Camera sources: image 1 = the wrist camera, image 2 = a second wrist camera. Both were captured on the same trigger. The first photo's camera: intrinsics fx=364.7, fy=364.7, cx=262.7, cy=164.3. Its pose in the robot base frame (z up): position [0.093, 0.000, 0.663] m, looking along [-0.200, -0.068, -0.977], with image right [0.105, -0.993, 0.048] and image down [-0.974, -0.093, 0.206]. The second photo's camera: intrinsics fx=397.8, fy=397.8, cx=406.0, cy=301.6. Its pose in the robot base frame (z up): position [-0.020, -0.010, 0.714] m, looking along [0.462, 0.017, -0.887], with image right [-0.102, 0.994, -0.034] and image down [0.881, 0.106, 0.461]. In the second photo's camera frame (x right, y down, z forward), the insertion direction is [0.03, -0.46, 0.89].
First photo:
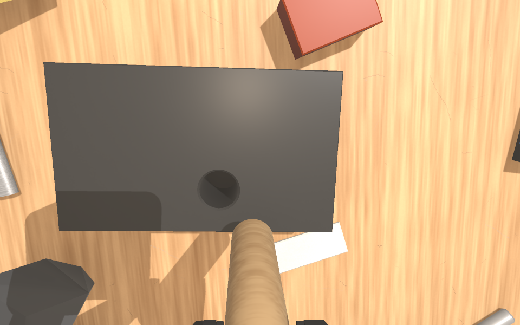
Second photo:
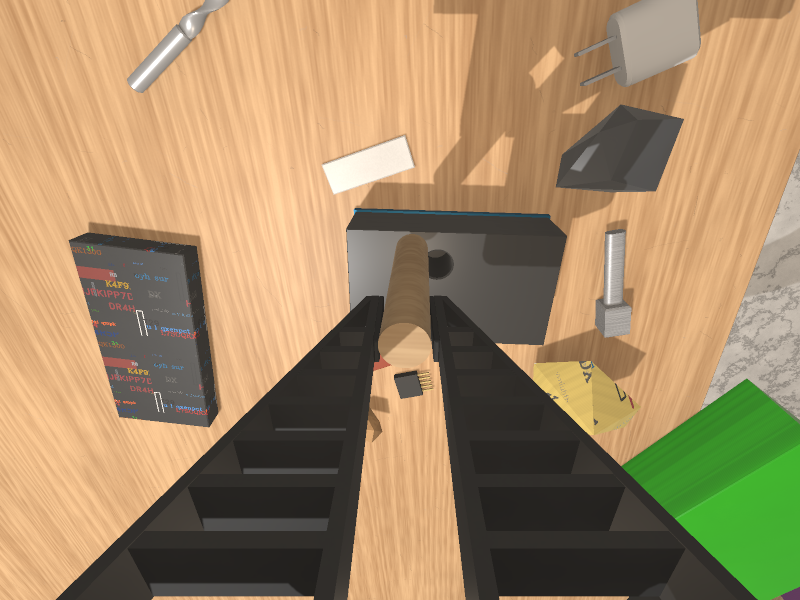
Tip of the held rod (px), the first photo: (252, 238)
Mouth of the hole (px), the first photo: (218, 190)
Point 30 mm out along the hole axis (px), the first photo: (211, 217)
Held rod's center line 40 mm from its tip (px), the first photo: (255, 307)
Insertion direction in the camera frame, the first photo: [-0.05, -0.21, 0.98]
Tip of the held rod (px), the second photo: (411, 249)
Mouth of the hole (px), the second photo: (437, 264)
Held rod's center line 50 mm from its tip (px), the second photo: (408, 297)
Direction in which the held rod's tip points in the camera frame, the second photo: [0.04, -0.44, 0.89]
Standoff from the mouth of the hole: 15 mm
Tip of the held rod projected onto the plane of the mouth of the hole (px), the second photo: (412, 238)
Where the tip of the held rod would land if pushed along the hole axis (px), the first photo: (251, 222)
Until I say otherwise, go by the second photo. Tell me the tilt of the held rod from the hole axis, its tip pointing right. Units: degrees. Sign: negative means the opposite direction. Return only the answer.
0.1
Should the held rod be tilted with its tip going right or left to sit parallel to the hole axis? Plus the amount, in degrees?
Left, 0.1°
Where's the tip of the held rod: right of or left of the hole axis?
Left
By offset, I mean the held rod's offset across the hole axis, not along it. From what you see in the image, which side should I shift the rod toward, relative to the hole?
The right
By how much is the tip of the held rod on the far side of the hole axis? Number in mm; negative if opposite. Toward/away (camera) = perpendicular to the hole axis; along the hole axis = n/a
-14
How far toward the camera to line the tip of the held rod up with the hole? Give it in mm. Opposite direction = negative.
-14
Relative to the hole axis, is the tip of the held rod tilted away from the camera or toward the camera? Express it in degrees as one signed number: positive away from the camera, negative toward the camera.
1.0
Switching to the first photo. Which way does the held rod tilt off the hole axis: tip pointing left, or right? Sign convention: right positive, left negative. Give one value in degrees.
-0.3
